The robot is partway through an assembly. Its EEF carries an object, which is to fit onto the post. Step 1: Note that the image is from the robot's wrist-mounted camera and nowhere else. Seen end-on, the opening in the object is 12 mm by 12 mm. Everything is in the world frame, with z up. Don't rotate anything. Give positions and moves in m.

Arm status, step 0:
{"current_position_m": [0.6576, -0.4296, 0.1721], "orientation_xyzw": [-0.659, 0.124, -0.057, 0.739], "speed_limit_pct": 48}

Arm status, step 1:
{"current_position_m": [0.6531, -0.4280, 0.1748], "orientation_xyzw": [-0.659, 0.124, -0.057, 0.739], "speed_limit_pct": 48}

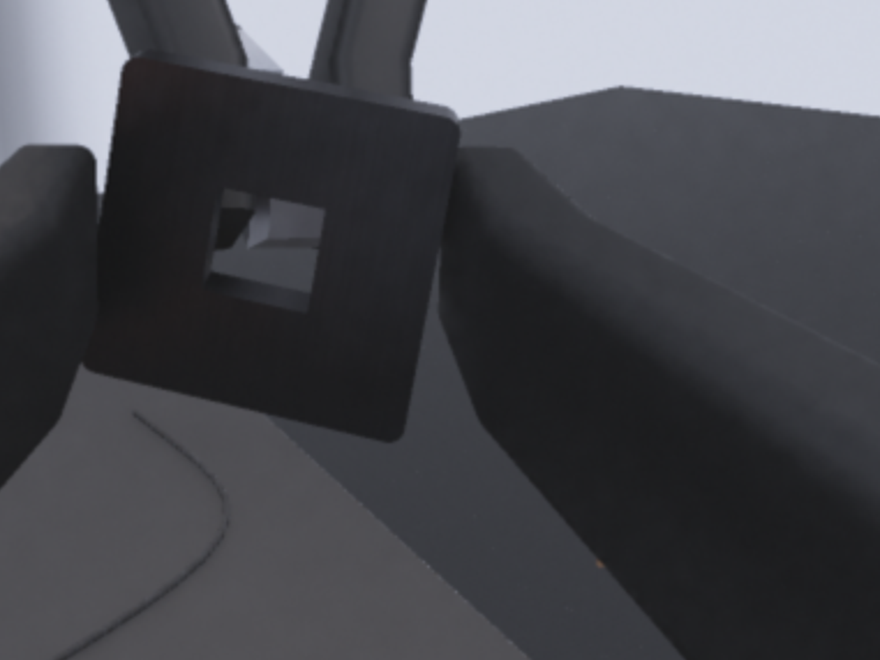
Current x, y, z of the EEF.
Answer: [0.6531, -0.4280, 0.1748]

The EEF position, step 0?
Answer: [0.6576, -0.4296, 0.1721]
